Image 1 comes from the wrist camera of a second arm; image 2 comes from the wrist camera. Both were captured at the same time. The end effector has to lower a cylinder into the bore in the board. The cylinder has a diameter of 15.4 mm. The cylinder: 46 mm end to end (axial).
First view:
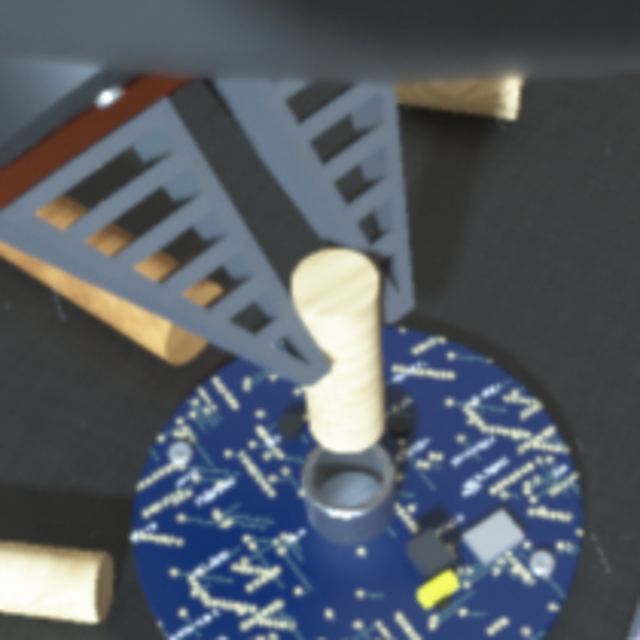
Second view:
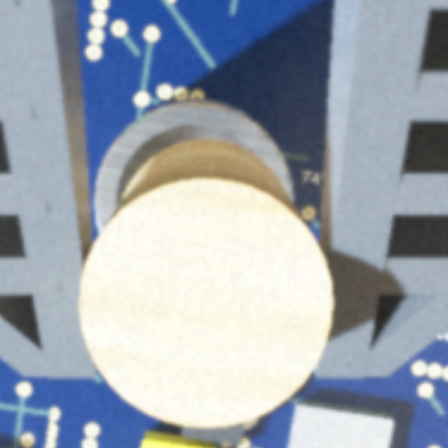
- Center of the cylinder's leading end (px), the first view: (347,419)
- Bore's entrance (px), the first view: (348,473)
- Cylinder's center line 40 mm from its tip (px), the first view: (336,302)
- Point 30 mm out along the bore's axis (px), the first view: (340,399)
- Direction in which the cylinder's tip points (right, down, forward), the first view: [0.03, 0.49, 0.87]
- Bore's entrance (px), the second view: (193,203)
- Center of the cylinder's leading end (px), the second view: (206,225)
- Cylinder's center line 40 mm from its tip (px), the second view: (206,290)
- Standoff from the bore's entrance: 21 mm
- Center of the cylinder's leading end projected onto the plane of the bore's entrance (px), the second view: (206,203)
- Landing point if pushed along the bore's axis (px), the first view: (352,470)
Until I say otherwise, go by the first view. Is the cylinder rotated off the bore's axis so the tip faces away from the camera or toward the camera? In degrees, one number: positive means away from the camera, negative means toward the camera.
0.0
